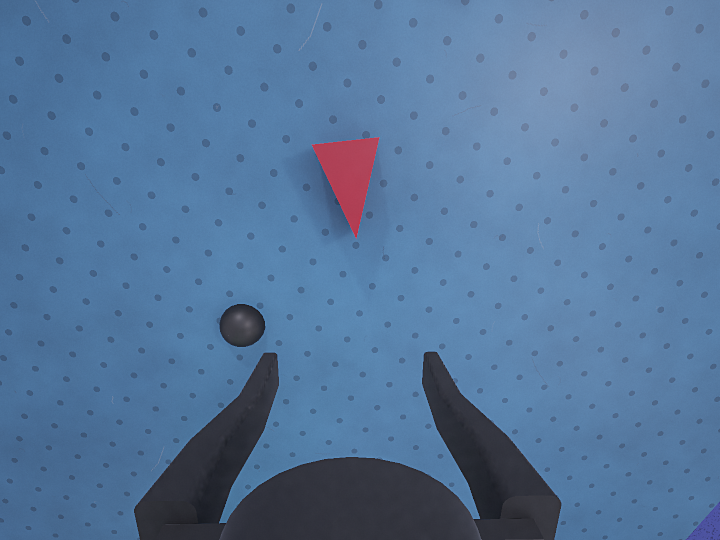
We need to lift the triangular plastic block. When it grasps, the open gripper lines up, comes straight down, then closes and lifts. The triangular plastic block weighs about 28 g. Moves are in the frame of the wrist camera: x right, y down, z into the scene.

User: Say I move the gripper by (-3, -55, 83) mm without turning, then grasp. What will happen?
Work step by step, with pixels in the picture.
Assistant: Open fingertips: (302, 253) and (397, 253)
Their height above the table: 9 mm
Way in: clear.
Between the pads: nothing. They close 5 mm to the side of it.
Answer: The fingers miss it, and close on air.

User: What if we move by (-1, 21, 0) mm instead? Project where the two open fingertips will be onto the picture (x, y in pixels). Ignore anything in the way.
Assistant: (276, 418) and (420, 416)

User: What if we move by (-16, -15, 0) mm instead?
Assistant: (241, 336) and (386, 335)
